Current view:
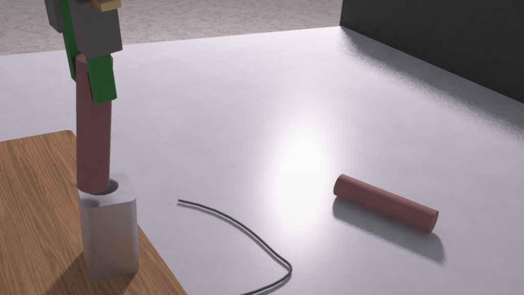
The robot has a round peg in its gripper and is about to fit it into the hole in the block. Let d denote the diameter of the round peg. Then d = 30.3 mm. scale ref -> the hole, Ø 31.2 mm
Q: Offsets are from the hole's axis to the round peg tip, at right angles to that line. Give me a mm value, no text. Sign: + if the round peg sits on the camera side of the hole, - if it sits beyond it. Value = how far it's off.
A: 12.7
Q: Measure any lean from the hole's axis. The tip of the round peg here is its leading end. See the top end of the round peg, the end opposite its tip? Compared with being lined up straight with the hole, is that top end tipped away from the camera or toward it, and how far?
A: Toward the camera, 4 degrees.
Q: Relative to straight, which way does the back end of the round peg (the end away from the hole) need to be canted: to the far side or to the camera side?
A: Far side
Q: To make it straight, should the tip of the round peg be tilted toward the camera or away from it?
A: The tip should be tilted 4° toward the camera.
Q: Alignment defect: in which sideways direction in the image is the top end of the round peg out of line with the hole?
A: Right
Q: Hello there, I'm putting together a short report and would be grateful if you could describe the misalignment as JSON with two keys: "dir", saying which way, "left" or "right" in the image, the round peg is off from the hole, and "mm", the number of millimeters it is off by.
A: {"dir": "left", "mm": 7.8}
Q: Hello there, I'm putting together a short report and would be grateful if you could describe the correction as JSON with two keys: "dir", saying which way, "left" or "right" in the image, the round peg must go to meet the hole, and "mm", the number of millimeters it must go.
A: {"dir": "right", "mm": 7.8}
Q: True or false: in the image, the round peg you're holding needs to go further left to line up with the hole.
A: False
